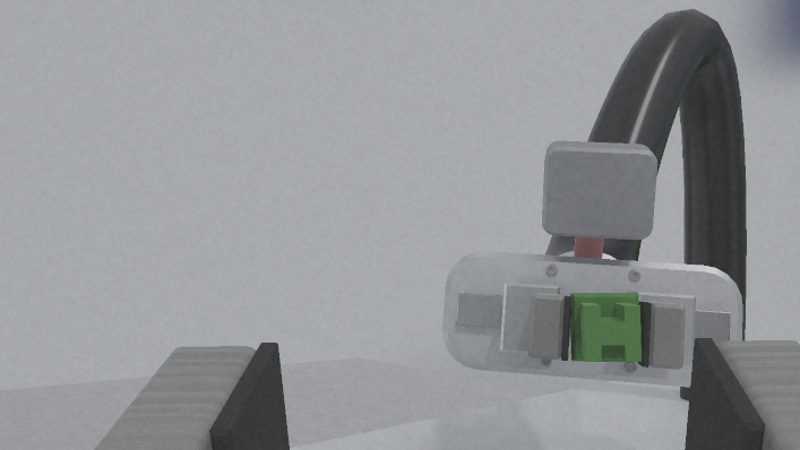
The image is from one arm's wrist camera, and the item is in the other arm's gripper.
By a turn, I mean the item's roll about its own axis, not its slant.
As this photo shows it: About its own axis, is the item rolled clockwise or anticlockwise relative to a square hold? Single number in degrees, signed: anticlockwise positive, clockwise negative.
+4
